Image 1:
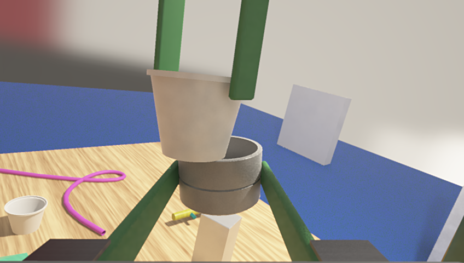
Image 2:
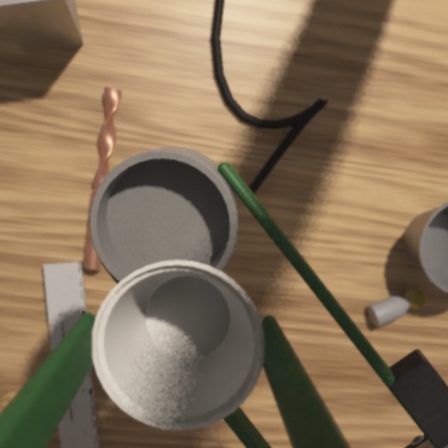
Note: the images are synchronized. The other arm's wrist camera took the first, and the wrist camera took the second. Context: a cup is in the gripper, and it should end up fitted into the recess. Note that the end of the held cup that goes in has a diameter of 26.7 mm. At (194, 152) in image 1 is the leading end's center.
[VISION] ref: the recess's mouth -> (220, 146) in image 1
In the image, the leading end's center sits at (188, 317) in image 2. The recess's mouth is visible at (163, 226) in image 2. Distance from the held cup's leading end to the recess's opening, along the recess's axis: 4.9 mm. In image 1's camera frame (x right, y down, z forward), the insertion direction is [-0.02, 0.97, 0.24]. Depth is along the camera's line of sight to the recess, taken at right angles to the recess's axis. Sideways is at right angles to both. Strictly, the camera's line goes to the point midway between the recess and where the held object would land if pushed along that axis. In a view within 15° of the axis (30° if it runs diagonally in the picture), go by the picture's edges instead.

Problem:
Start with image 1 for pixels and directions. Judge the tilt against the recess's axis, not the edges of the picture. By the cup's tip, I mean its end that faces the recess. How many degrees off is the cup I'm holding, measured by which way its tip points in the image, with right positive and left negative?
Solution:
-5°

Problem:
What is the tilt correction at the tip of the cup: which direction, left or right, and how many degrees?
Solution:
Right, 5°

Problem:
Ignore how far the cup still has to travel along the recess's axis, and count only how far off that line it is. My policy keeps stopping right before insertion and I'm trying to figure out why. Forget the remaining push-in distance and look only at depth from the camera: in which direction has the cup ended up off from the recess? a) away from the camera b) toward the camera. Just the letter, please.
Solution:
b

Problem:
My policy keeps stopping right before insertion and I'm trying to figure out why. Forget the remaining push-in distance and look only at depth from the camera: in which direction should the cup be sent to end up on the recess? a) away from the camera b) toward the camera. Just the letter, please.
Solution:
a

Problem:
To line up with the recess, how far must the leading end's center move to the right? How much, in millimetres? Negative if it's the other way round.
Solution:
12.4

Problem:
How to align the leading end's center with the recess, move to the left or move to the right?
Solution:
right

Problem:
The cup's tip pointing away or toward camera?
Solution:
toward

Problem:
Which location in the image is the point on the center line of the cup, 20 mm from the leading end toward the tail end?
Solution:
(197, 106)

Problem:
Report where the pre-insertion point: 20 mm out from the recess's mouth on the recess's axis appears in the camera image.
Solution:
(220, 108)

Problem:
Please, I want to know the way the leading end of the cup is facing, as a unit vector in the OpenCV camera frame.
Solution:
[-0.10, 0.98, 0.17]

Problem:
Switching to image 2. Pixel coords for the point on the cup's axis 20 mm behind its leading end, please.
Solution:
(182, 333)

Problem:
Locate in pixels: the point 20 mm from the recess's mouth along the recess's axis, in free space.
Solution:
(152, 239)

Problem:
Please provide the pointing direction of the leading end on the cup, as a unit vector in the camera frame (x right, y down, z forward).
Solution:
[0.03, -0.11, 0.99]

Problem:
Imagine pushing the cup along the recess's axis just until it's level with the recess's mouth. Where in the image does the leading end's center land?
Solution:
(189, 311)

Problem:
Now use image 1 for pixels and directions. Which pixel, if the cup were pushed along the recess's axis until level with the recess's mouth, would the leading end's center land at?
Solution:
(194, 163)

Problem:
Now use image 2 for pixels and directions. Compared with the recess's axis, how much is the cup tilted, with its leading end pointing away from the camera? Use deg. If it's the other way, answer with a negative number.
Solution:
6

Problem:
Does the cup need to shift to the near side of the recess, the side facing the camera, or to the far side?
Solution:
near
